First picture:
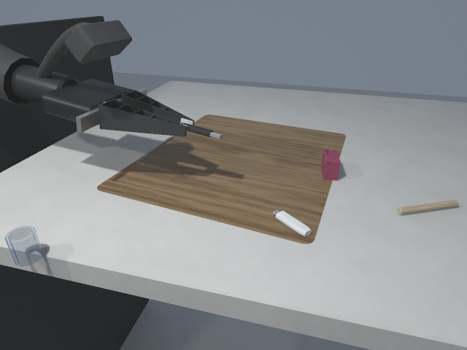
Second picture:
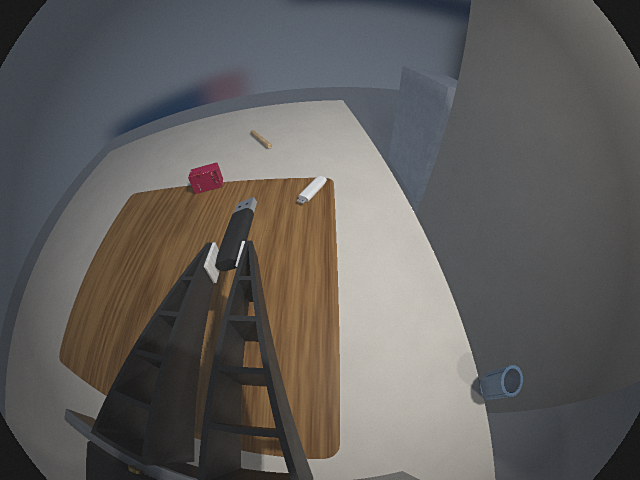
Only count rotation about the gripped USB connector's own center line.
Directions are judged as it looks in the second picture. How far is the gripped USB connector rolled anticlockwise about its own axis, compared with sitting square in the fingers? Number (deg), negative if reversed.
19
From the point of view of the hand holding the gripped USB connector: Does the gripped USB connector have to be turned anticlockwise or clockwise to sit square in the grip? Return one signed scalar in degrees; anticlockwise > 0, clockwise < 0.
-19
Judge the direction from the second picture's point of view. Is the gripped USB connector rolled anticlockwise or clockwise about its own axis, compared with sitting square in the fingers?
anticlockwise
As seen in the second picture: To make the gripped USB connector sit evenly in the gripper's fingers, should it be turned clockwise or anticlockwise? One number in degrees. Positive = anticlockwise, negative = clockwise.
-19
